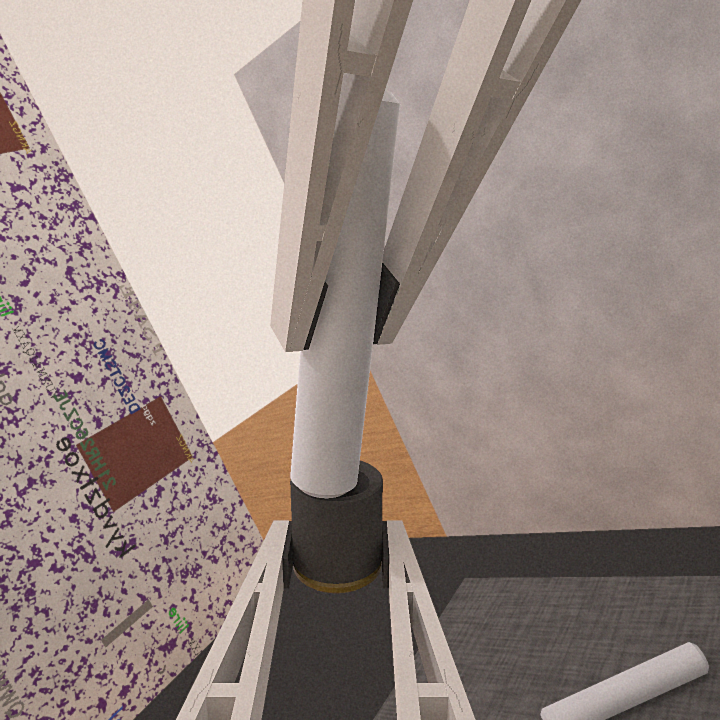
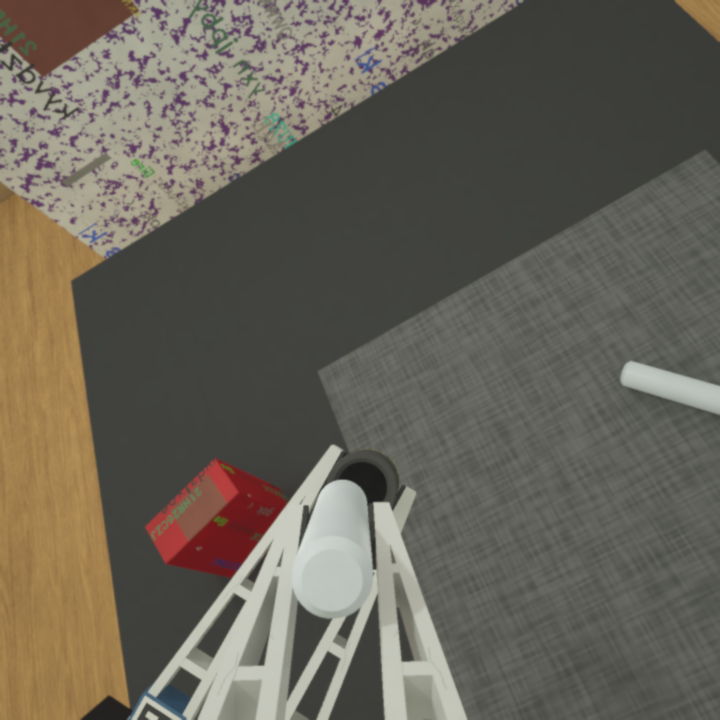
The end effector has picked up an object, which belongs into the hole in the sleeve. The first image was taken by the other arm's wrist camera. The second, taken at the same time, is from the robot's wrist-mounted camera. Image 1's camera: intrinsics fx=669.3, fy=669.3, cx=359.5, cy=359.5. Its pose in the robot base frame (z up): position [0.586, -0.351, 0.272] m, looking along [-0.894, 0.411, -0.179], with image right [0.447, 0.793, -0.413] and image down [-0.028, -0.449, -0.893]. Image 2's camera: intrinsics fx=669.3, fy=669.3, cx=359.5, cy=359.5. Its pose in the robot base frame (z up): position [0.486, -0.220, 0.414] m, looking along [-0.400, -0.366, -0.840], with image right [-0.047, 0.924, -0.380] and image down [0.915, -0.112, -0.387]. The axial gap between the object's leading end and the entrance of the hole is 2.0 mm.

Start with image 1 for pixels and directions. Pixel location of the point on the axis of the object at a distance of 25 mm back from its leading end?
(332, 385)
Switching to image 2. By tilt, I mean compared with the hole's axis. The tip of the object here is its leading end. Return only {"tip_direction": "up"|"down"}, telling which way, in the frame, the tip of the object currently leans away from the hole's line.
{"tip_direction": "up"}
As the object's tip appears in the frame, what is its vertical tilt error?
Tip tilted up
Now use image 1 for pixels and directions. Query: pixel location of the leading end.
(323, 485)
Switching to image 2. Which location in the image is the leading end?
(342, 503)
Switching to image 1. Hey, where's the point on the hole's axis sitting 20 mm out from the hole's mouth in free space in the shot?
(335, 401)
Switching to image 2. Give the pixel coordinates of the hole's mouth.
(361, 487)
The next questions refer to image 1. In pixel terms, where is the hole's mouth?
(336, 477)
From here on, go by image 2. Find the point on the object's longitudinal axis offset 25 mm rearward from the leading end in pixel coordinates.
(340, 518)
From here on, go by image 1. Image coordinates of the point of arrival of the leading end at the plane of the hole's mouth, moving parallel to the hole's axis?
(323, 492)
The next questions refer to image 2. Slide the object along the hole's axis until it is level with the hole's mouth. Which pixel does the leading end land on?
(343, 503)
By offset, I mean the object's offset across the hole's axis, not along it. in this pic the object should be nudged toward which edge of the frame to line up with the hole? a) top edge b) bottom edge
a
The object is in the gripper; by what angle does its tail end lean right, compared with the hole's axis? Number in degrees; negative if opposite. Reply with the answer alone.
5
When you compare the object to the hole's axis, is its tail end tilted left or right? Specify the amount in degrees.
right, 5°
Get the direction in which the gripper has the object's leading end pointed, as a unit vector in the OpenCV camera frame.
[0.00, 0.05, 1.00]
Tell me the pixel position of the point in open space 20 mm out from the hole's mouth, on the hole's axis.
(355, 494)
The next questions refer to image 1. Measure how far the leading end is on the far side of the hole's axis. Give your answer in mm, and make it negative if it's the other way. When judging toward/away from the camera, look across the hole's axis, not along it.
-7.0
